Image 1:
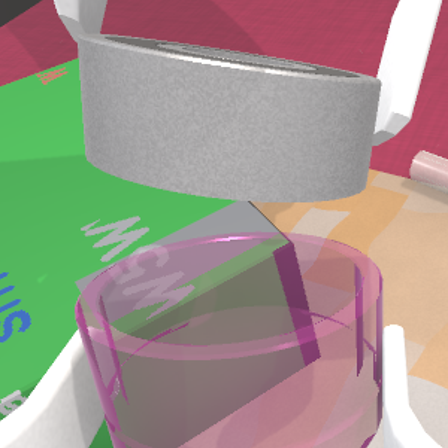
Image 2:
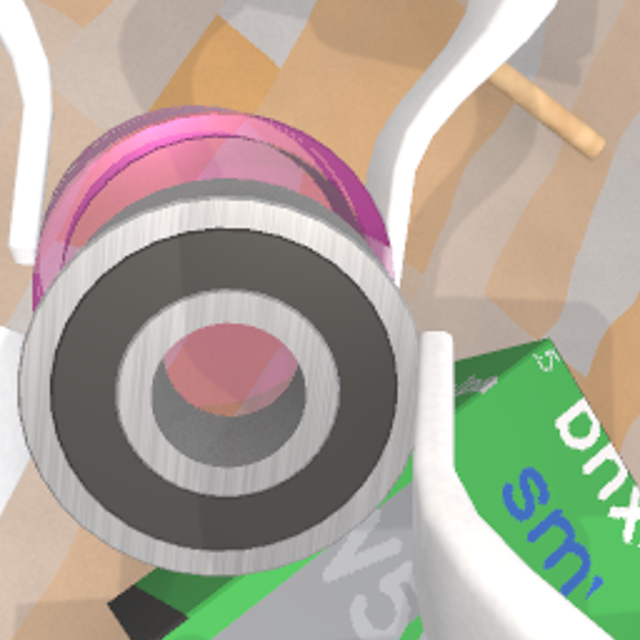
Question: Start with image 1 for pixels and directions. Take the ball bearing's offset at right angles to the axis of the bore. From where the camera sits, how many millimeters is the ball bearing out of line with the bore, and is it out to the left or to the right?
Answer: 2 mm, to the right

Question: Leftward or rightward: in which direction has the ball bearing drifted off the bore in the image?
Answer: Rightward

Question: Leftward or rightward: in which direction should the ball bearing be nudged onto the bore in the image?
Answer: Leftward

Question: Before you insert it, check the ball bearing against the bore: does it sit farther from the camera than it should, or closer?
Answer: Farther

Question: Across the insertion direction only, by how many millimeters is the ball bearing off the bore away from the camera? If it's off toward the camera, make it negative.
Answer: +3 mm

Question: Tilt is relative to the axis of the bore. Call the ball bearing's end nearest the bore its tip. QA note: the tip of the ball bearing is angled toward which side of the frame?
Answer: Left

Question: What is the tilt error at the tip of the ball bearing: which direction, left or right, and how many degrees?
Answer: Left, 10°
